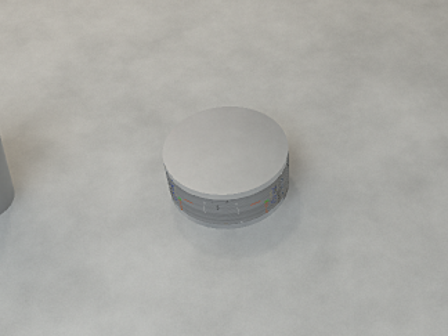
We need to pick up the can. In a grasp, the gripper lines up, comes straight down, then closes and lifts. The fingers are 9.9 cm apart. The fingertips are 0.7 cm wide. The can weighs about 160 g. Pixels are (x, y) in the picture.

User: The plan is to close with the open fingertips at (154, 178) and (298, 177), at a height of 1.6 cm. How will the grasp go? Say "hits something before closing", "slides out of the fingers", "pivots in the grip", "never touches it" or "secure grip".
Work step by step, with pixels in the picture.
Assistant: Way in: clear.
The fingers overlap it by 1.9 cm from their tips.
Width at the pads: 8.3 cm
Once gripped, the pads press on it about 10° from head-on.
Weight: about 160 g
Center of mass: (227, 165), 1.0 cm horizontally from the middle of where it's gripped
The pads can hold that.
Answer: secure grip
